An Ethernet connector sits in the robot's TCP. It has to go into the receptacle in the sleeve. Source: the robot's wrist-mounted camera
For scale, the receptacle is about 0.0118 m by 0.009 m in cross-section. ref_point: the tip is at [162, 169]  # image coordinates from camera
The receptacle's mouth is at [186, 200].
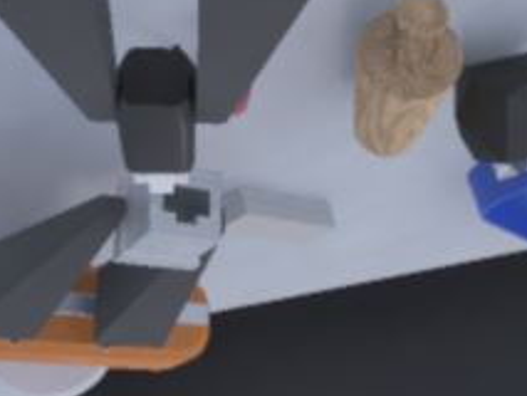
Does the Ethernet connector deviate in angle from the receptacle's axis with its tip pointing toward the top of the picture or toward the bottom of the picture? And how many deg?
1.2° down

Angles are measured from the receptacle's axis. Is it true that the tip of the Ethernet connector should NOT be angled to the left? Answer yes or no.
no

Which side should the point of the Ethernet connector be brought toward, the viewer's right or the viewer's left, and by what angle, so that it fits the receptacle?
The viewer's left, 21.3°

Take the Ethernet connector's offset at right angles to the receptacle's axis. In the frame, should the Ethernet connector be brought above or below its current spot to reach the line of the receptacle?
Below
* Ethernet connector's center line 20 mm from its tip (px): [159, 132]
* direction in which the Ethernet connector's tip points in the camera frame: [-0.03, 0.41, 0.91]
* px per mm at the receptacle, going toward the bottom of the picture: 4.0
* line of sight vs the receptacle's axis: 27.7°
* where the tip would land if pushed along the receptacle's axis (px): [146, 184]
